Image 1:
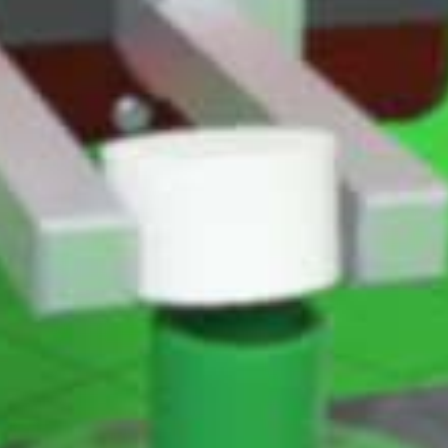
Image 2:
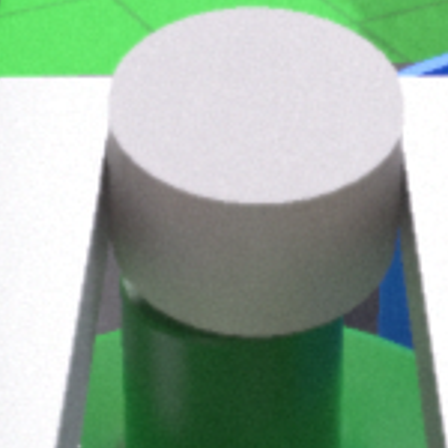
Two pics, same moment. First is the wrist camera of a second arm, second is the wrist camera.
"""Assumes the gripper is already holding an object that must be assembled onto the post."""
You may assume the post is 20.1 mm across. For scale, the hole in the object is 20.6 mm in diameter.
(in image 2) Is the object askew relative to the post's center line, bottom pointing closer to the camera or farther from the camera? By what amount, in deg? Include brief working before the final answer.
If it were straight, the object would be seen about 58° from end-on
It's seen about 46° from end-on
Its back end leans 58 - 46 = 12° closer to the camera, so its bottom points farther from the camera
Final answer: farther, 12°
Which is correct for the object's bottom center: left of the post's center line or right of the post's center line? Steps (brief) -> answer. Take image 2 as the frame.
Bottom at (253, 229), post at (232, 274)
Gap along the axis ≈ 4.5 mm
Pushed straight on, it lands at (253, 273)
Its miss has a component of 21.7 px right
Scale that way ≈ 11.2 px/mm
Offset = 21.7 / 11.2 = 1.9 mm
Final answer: right
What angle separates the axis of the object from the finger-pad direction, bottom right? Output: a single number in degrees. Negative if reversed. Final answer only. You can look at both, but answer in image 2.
-1
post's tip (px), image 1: (240, 316)
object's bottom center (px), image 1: (225, 281)
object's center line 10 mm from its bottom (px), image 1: (221, 190)
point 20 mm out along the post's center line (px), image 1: (246, 143)
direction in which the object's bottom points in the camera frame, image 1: [0.05, 0.95, 0.31]
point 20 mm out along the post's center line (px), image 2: (230, 73)
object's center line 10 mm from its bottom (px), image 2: (255, 143)
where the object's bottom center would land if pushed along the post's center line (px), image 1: (224, 319)
